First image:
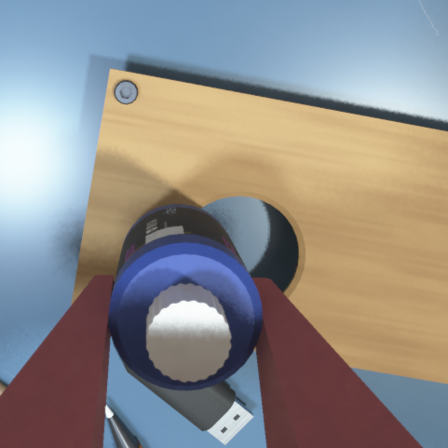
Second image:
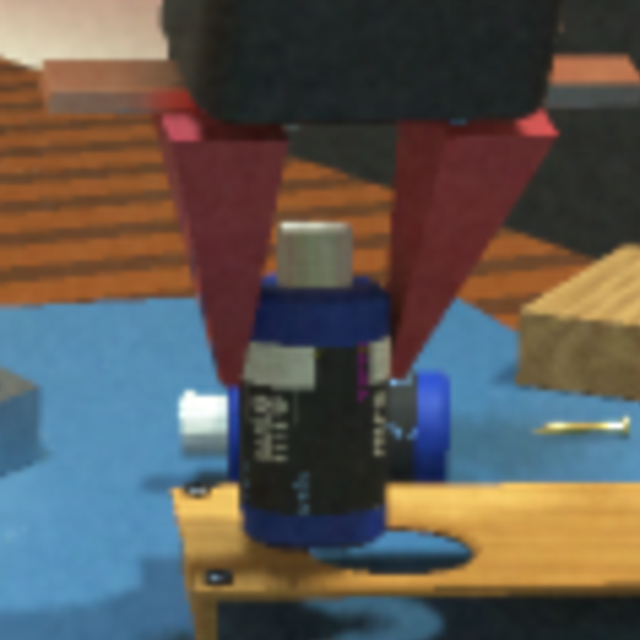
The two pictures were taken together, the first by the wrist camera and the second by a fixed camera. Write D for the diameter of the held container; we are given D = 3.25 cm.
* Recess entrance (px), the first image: (237,257)
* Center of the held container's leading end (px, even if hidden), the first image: (177,258)
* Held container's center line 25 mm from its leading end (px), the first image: (180,281)
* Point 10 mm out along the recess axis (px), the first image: (242,268)
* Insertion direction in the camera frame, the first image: [0.00, -0.23, 0.97]
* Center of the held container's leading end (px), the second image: (314,535)
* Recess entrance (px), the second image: (392,546)
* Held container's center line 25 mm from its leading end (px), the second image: (313,424)
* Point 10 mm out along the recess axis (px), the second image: (393,503)
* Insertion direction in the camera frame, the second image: [-0.04, 0.94, 0.35]
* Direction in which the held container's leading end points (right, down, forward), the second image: [-0.02, 0.96, 0.28]
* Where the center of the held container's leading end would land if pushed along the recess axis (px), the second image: (313,550)
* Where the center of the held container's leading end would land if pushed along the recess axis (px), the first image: (176,254)
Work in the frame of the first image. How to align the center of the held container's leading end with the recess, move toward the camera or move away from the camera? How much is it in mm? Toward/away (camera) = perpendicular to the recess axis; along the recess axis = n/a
5 mm away
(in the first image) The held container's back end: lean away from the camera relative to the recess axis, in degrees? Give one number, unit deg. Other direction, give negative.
-4
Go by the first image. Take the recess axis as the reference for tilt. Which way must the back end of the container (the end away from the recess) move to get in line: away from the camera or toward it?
Away from the camera
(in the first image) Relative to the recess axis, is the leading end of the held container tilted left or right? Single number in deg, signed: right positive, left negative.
-1
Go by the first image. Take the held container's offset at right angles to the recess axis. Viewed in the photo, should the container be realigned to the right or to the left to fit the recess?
Right
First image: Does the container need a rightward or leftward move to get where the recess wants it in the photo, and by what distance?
Rightward, 17 mm
